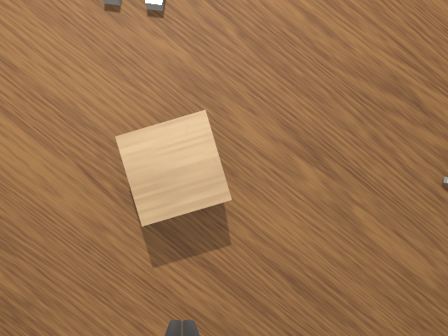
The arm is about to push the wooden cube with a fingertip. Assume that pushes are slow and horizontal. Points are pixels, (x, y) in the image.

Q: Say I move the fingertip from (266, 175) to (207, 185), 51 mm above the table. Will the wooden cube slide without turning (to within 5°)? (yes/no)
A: no
